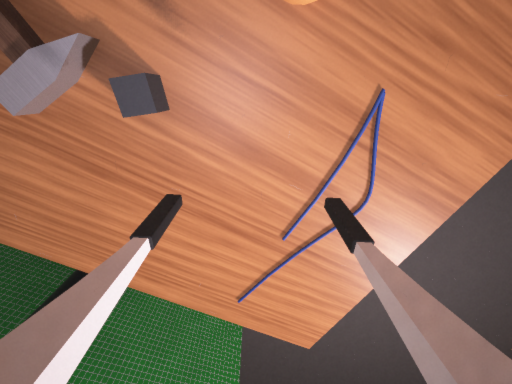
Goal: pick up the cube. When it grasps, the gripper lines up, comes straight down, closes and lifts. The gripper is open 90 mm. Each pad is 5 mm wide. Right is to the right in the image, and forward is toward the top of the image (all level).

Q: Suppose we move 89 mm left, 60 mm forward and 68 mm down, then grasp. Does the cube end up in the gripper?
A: Yes

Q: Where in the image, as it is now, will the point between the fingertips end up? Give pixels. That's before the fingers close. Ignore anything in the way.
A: [143, 95]

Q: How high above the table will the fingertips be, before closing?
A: 12 mm

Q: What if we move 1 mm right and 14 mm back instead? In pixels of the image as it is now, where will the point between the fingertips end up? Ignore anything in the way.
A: [254, 219]

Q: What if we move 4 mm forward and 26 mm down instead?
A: [253, 180]
